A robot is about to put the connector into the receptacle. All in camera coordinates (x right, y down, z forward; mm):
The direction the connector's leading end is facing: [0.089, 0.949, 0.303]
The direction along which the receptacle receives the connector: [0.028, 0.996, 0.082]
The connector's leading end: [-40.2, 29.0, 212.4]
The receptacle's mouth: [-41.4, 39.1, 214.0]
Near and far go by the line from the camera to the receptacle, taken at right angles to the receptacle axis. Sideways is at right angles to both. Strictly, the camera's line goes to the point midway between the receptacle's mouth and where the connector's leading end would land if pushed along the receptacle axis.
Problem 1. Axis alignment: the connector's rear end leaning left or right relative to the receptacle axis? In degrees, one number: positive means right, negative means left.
-6
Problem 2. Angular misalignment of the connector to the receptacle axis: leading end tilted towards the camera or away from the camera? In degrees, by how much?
Away, 12°
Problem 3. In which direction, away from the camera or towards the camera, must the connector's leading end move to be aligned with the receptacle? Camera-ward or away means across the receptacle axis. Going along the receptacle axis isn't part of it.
Away
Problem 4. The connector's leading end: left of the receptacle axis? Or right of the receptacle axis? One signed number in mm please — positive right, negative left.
1
